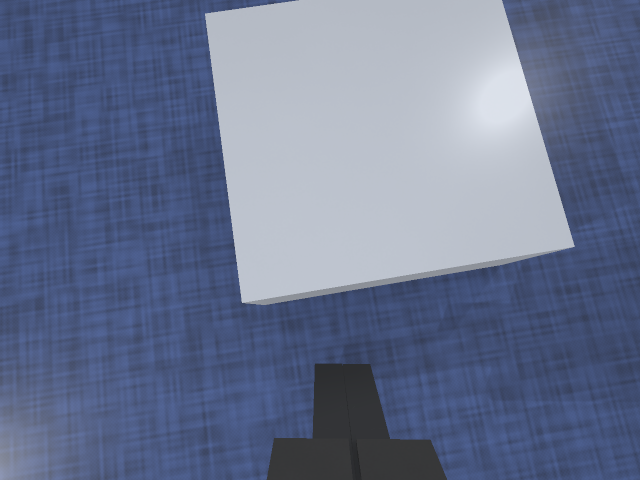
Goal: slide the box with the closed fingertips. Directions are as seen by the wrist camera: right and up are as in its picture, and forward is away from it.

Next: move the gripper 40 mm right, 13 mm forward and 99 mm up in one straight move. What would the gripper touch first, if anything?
The box

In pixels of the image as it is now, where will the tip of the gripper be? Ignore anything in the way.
(429, 145)

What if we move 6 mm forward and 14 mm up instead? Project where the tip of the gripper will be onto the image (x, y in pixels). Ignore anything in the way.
(341, 338)
